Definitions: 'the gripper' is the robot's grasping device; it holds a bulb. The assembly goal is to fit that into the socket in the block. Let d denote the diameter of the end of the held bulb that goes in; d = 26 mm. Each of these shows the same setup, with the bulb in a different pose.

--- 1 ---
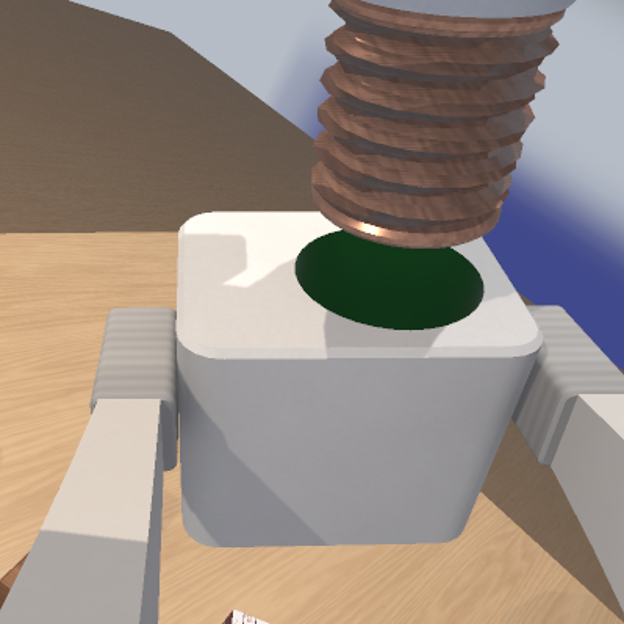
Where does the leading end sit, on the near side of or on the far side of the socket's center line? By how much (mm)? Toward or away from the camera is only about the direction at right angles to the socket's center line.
0.0 mm
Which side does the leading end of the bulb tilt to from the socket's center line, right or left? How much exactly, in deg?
0°
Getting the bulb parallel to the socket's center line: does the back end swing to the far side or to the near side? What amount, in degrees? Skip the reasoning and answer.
0°
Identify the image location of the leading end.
(402,203)
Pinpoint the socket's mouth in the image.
(387,273)
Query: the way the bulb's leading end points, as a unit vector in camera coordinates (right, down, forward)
[-0.02, 0.75, 0.66]
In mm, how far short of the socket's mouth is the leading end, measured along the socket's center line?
11.1 mm

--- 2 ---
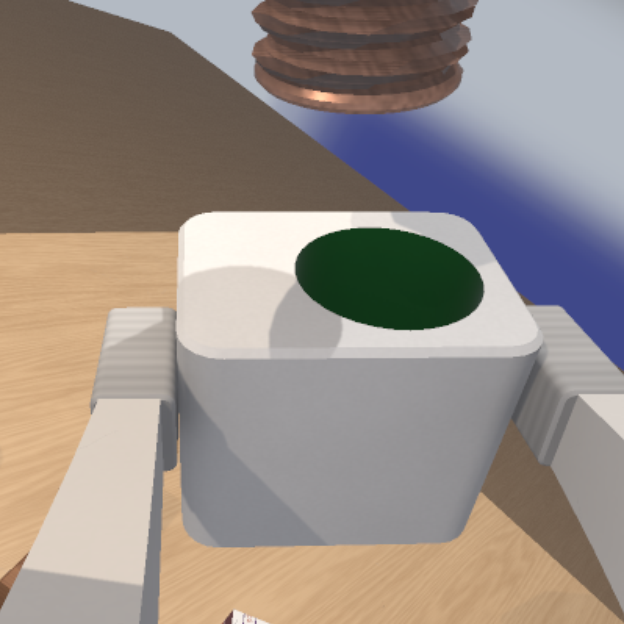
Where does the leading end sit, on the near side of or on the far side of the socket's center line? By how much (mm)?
0.7 mm to the far side
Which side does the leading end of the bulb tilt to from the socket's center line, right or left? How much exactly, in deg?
2° right
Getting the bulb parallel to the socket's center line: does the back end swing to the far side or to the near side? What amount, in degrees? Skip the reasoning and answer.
1° to the far side
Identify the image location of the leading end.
(355,78)
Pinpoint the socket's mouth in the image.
(387,273)
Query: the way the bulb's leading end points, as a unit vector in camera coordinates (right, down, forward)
[0.02, 0.75, 0.66]
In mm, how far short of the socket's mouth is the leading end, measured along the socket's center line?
26.4 mm

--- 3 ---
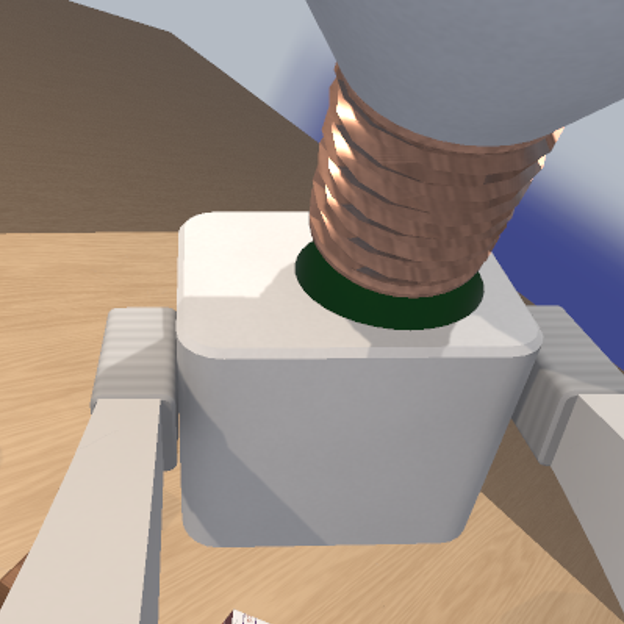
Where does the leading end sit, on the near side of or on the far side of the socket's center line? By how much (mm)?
0.0 mm
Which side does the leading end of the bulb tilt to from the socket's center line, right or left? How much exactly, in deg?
6° left
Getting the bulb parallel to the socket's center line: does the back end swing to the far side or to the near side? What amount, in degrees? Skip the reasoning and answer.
18° to the far side
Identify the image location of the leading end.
(397,227)
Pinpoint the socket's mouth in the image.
(387,273)
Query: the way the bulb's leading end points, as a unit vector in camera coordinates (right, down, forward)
[-0.03, 0.49, 0.87]
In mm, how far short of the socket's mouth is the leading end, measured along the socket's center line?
7.5 mm

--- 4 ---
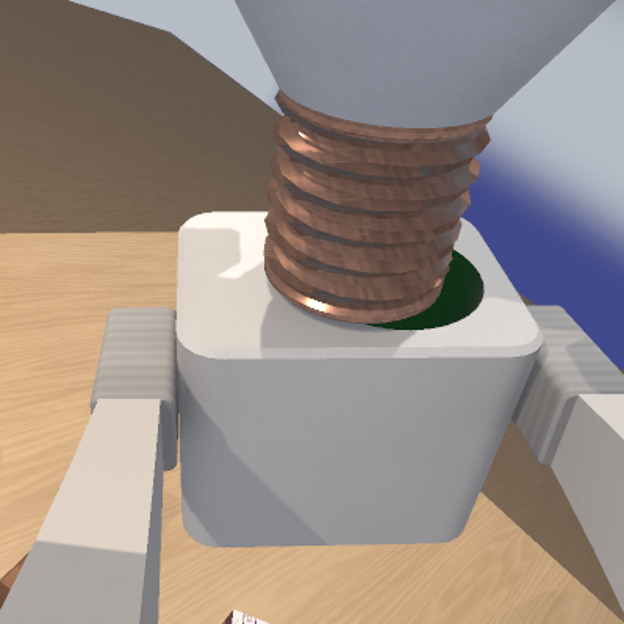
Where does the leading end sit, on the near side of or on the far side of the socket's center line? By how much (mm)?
3.9 mm to the near side
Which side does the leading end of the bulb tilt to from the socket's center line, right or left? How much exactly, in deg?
1° left
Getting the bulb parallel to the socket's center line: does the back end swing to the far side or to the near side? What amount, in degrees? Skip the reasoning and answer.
0°
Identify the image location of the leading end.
(351,273)
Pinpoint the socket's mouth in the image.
(387,273)
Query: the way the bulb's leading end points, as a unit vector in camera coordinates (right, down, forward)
[-0.03, 0.75, 0.67]
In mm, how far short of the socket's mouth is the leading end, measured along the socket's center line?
1.5 mm

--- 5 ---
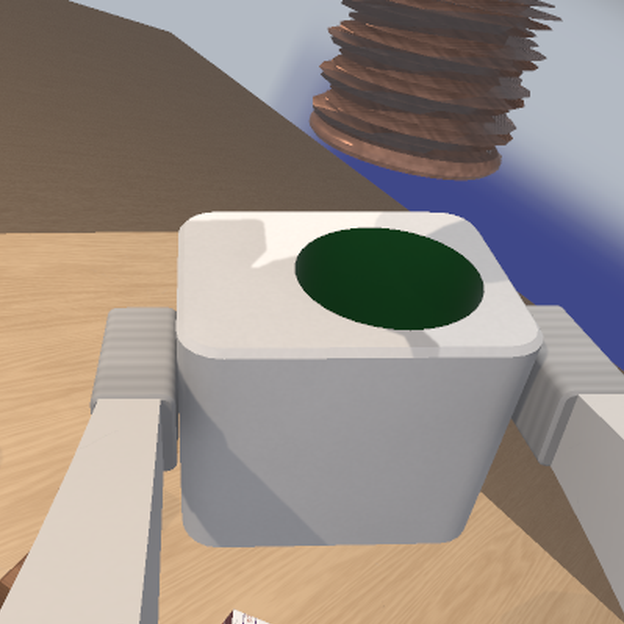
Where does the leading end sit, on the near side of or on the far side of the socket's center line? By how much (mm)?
1.4 mm to the far side
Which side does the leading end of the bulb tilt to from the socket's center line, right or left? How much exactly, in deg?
6° left
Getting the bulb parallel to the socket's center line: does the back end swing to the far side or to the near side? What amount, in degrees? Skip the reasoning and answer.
8° to the near side
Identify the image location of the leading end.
(401,146)
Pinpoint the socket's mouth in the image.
(387,273)
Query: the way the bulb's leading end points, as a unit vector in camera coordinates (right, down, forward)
[-0.16, 0.80, 0.57]
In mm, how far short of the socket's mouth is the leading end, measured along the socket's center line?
18.3 mm

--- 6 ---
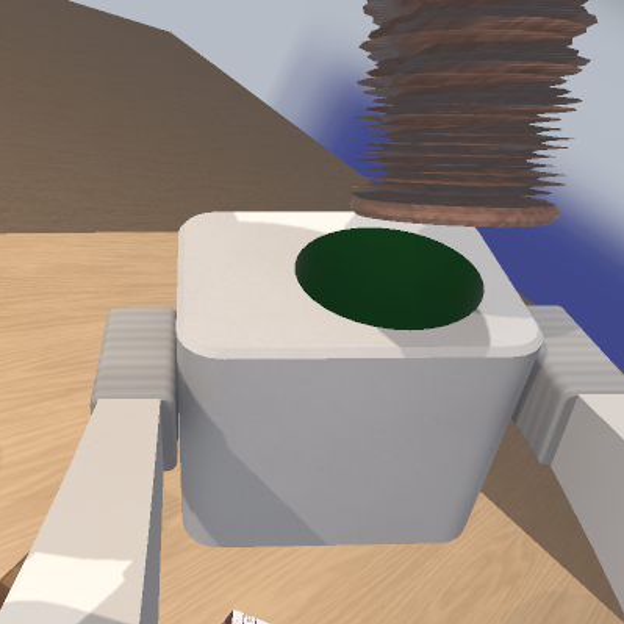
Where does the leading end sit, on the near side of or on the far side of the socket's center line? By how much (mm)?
5.0 mm to the near side
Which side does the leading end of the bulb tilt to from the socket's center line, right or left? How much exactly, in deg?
7° right
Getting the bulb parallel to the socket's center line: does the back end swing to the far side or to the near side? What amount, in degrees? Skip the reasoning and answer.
22° to the near side
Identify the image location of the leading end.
(449,216)
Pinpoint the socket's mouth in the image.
(387,273)
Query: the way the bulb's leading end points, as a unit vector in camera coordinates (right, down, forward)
[-0.02, 0.95, 0.32]
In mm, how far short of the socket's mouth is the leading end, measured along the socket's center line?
12.9 mm

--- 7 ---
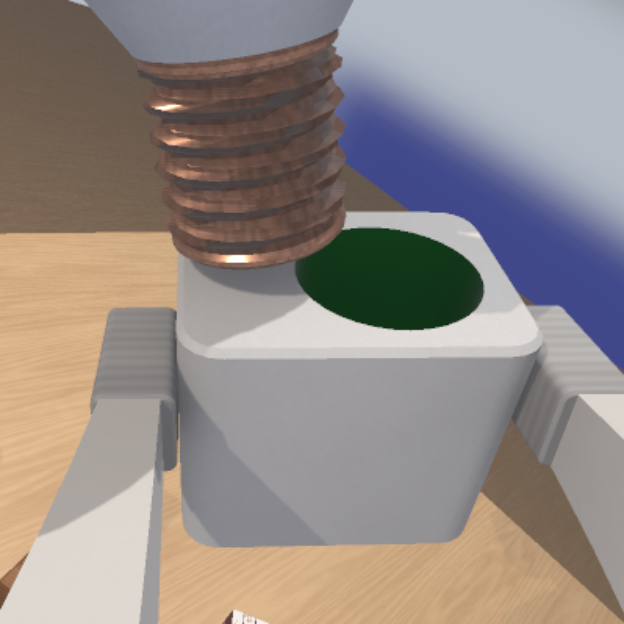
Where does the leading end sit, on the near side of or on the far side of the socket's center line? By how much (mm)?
0.1 mm to the far side
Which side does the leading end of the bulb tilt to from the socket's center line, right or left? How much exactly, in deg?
10° right
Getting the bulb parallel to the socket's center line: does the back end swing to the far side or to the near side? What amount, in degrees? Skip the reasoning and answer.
3° to the near side
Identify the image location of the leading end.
(258,230)
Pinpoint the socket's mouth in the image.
(387,273)
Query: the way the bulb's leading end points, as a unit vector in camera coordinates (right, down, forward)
[0.14, 0.80, 0.59]
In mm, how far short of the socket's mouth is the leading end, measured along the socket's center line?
4.7 mm

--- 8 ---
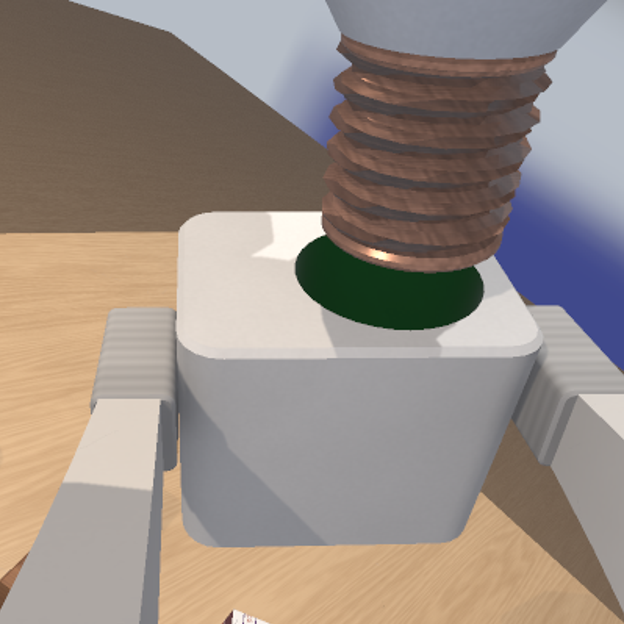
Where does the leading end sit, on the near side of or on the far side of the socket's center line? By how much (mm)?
2.6 mm to the far side
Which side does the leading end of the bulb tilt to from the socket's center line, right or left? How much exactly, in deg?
1° right
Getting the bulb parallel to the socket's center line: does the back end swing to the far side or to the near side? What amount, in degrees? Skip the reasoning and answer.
2° to the near side
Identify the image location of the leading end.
(408,231)
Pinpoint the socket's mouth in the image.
(387,273)
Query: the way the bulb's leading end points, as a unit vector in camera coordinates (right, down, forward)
[-0.01, 0.78, 0.62]
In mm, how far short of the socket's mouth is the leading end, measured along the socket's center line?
5.9 mm
